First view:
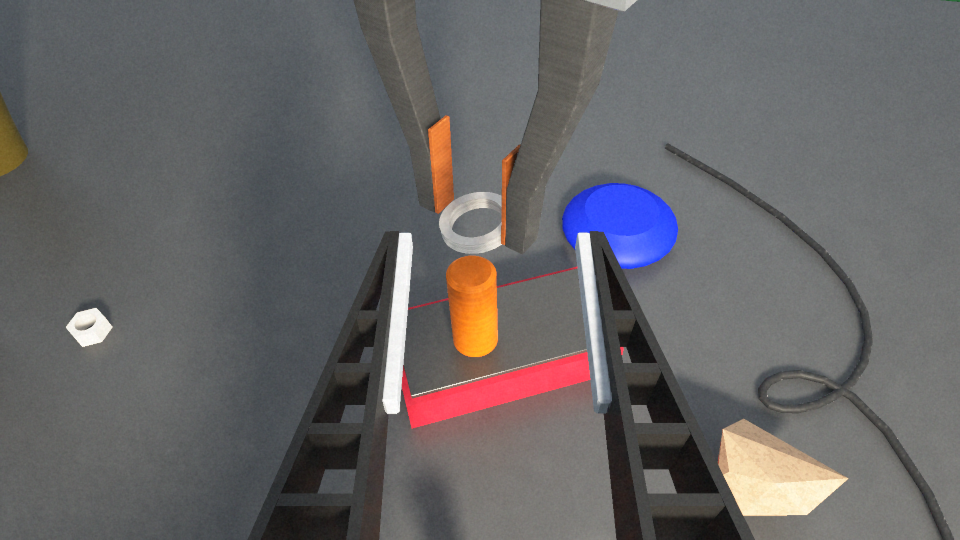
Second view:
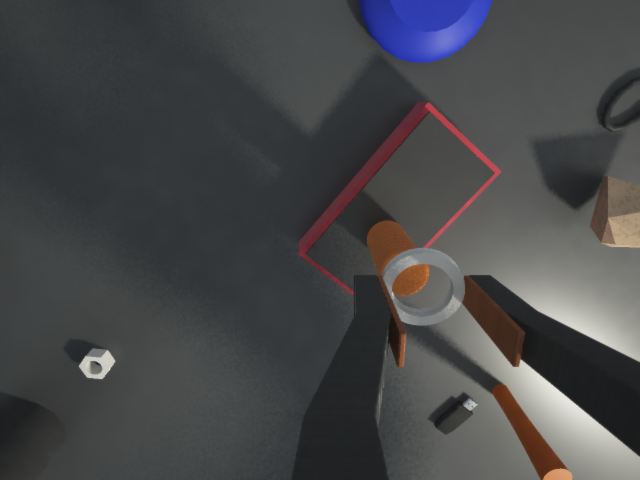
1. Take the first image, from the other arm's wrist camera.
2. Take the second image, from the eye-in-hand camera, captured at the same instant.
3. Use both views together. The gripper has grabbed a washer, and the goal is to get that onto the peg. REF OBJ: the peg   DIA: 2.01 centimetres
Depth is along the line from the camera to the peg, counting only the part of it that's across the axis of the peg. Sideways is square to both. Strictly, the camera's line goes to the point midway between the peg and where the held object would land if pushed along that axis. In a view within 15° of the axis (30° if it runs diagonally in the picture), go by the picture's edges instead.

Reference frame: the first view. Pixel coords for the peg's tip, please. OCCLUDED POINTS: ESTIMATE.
[470, 270]
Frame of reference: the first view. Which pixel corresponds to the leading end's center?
[478, 226]
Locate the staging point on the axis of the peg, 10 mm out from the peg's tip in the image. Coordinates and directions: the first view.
[469, 253]
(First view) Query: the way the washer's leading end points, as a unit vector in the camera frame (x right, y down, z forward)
[0.18, 0.66, 0.73]
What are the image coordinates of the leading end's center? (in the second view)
[420, 283]
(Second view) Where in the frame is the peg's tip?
[405, 275]
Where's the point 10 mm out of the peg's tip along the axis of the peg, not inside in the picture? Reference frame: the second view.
[411, 286]
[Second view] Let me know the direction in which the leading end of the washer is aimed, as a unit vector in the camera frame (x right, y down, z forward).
[0.12, -0.39, 0.92]
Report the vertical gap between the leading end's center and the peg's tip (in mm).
20 mm
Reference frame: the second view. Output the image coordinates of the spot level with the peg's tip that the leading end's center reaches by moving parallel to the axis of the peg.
[407, 262]
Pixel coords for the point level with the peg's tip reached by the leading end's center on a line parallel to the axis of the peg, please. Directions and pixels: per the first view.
[480, 261]
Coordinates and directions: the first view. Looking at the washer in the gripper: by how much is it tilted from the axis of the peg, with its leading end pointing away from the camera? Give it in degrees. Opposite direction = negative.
-1
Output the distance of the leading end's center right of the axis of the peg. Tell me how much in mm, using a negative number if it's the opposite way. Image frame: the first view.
4
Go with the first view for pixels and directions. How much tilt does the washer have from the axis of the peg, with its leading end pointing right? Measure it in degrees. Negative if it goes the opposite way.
8
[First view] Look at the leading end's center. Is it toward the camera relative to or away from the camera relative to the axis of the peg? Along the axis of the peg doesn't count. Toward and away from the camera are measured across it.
away
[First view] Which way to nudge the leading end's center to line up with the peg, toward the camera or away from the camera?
toward
